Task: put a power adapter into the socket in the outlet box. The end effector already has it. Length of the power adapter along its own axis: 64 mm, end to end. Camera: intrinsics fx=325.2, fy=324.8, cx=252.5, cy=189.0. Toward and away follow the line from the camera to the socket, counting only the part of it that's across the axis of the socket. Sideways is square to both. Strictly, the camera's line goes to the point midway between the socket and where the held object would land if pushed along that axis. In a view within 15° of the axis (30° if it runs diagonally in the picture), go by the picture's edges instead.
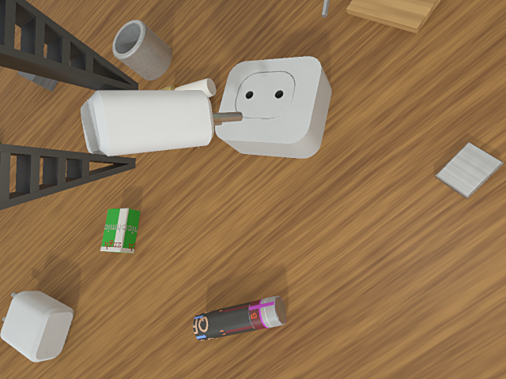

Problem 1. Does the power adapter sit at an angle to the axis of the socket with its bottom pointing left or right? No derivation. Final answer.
right
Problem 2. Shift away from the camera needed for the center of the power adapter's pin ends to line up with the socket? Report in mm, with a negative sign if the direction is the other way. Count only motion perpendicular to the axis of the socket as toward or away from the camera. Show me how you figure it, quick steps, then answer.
Bottom at [230, 118], socket at [263, 94]
Gap along the axis ≈ 23.2 mm
Pushed straight in, it lands at [251, 137]
Its miss has a component of 21.0 px towards the camera
Scale that way ≈ 1.42 px/mm
Offset = 21.0 / 1.42 = 14.8 mm
=> 14.8
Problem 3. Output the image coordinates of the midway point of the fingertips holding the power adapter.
[128, 126]
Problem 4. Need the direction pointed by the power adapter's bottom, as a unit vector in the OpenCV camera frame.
[0.81, -0.17, 0.56]
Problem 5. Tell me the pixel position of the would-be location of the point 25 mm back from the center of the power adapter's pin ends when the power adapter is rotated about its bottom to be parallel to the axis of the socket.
[200, 93]
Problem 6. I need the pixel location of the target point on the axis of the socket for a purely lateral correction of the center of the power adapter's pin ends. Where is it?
[244, 71]
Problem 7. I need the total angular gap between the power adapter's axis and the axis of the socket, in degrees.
37
